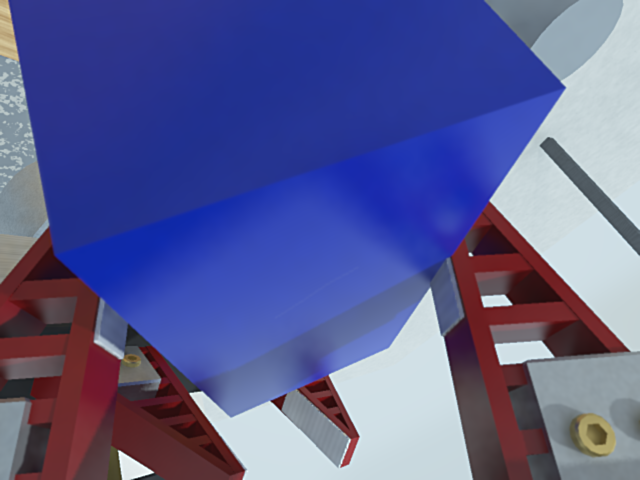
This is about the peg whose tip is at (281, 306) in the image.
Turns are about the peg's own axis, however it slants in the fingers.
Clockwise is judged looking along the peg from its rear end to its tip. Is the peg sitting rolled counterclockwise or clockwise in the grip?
Counterclockwise
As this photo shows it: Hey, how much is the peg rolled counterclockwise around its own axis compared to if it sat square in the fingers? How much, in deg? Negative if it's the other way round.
+19
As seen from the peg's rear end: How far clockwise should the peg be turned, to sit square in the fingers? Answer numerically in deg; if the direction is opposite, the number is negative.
+19
